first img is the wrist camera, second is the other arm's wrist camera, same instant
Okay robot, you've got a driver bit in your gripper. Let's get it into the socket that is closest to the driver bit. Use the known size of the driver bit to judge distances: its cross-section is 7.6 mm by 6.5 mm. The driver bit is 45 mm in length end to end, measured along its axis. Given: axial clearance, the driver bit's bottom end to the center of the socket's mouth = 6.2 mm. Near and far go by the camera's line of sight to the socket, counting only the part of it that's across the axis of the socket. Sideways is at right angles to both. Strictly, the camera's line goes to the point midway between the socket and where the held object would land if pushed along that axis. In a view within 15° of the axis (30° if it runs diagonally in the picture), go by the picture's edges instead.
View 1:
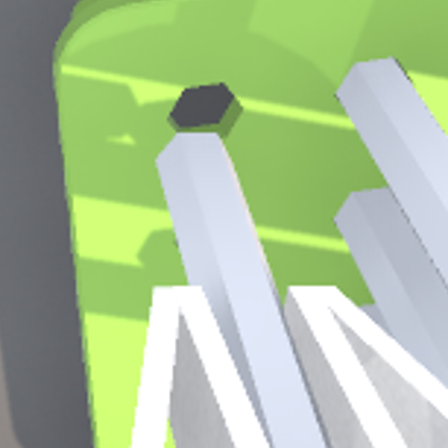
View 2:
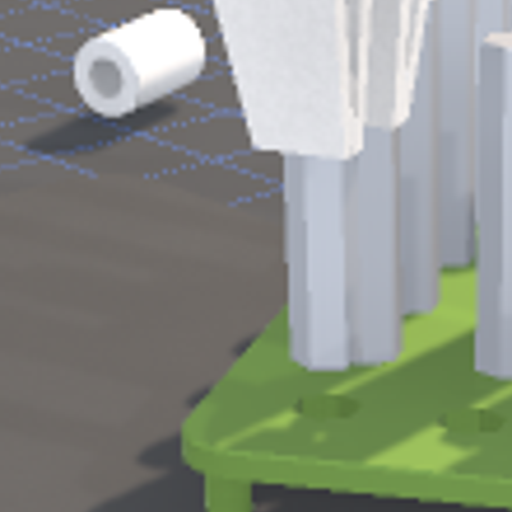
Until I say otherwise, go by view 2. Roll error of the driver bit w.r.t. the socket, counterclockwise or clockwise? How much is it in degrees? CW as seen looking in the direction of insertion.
Clockwise, 10°
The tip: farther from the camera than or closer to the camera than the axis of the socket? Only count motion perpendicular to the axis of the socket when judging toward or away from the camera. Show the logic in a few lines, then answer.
View 2: tip at (326,360), socket at (327,406)
View 1: tip at (192,157), socket at (205,114)
Let g be the gap along the axis, d the offset away from view 2's camera, and s the offset to the right in view 2
s ≈ 0.0 mm
In view 2 it looks 4.8 mm out along the axis: 0.93 g + 0.36 d = 4.8
In view 1 it looks -2.8 mm across the axis (right is positive): 1.0 d = -2.8
Solving: g = 6.2 mm, d = -2.8 mm
=> Closer
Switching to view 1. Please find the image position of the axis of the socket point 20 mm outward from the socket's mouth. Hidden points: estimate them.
(253,230)
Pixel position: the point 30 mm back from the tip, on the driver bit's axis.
(256,361)
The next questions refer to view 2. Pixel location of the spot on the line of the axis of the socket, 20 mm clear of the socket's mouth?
(324,224)
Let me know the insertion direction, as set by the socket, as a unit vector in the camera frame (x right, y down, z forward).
[-0.01, 0.86, 0.51]
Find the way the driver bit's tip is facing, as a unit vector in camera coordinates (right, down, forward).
[0.00, 0.84, 0.55]
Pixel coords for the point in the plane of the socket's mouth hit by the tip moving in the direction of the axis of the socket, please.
(327,416)
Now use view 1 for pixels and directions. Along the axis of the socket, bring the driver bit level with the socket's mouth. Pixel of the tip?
(179,124)
